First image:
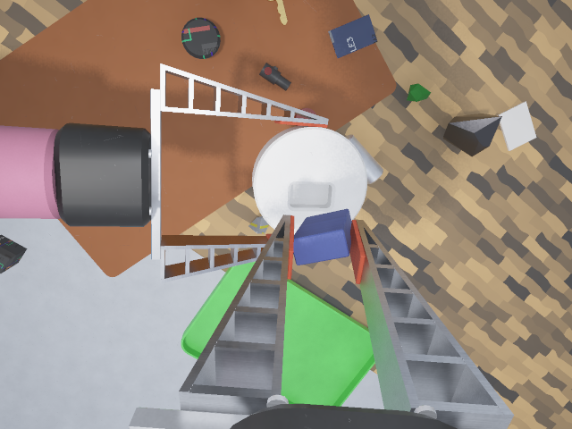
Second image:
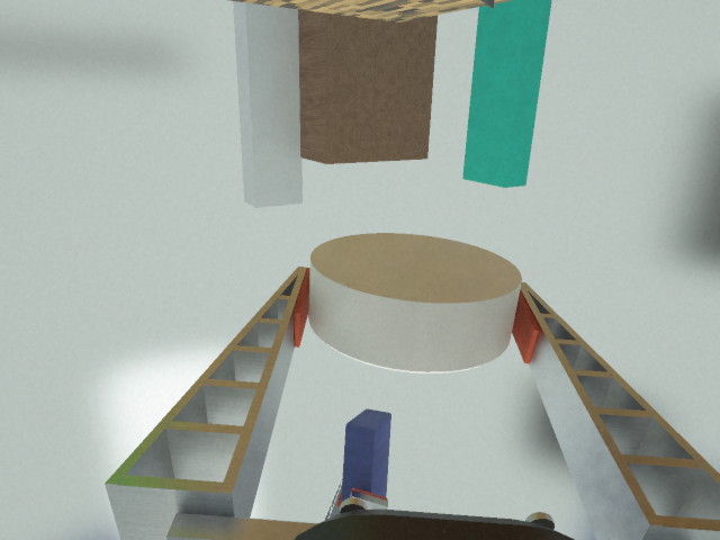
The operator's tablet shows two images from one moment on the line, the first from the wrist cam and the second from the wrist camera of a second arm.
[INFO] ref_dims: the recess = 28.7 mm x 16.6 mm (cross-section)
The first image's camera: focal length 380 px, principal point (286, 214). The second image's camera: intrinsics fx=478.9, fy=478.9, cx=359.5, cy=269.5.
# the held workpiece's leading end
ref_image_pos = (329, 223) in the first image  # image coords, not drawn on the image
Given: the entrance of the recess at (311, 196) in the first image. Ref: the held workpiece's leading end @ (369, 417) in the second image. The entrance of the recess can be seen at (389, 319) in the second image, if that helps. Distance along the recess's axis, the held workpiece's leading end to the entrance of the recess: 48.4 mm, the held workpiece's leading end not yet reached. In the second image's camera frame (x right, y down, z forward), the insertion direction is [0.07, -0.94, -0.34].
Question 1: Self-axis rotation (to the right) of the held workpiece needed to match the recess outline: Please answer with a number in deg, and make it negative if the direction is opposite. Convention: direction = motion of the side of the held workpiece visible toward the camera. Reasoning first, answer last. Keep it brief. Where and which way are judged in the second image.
Across its tip, its midline runs from (357, 415) to (382, 420)
Matched to the recess, that would run from (356, 416) to (383, 418)
So it's rolled about 18° to the left
So: 18

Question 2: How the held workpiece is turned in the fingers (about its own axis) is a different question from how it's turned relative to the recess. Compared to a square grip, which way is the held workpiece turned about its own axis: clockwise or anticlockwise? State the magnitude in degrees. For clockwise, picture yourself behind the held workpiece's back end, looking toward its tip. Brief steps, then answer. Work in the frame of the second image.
Across its tip, its midline runs from (357, 415) to (382, 420)
Square in the fingers, that would run from (356, 416) to (383, 418)
So it's rolled about 19° anticlockwise
So: 19° anticlockwise

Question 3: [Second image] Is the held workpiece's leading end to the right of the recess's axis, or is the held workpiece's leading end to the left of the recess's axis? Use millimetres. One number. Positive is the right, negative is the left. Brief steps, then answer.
Tip at (369, 417), recess at (389, 319)
Gap along the axis ≈ 48.4 mm
Pushed straight in, it lands at (378, 317)
Its miss has a component of 11.6 px to the left
Scale that way ≈ 2.5 px/mm
Offset = 11.6 / 2.5 = 4.6 mm
So: -4.6

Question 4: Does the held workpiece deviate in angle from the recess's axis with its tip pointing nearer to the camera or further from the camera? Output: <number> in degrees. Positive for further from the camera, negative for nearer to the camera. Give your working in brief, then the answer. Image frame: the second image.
Tip at (369, 417)
30 mm back along its center line: (365, 486)
If it were straight, that would be at (364, 472)
The difference has a component of 16.3 px nearer to the camera
At about 1.67 px/mm, that's 16.3 / 1.67 = 9.8 mm
Its back end leans asin(9.8 / 30) = 19° that way, so its tip points further from the camera
So: 19

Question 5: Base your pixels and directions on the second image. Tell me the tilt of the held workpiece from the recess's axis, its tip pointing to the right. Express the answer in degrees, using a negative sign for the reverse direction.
-2

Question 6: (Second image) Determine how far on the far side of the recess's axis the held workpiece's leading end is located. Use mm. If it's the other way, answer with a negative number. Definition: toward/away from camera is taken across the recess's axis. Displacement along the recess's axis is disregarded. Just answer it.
1.3

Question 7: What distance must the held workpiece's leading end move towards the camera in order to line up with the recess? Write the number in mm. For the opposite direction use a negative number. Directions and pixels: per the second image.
1.3
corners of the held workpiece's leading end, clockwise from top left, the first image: (306, 218), (347, 209), (352, 229), (311, 237)
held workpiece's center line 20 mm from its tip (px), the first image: (325, 233)
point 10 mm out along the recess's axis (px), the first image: (314, 200)
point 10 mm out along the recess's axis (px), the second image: (387, 342)
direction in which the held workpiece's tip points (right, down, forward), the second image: [0.06, -1.00, -0.01]
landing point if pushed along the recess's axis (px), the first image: (313, 203)
